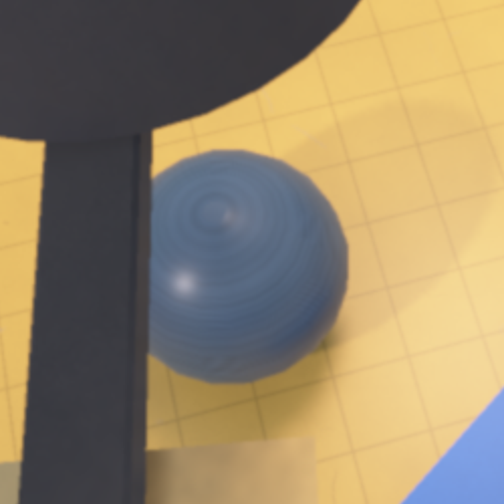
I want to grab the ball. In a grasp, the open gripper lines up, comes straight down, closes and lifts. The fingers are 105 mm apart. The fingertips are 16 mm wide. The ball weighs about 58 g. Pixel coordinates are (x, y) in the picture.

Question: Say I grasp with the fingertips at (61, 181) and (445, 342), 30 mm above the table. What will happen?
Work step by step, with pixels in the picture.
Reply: Way in: clear.
The fingers overlap it by 26 mm from their tips.
Width at the pads: 56 mm
Once gripped, the pads press on it about 10° from head-on.
Weight: about 58 g
Center of mass: (232, 266), 3 mm horizontally from the middle of where it's gripped
The pads can hold that.
Answer: It's held firmly, and lifts cleanly.
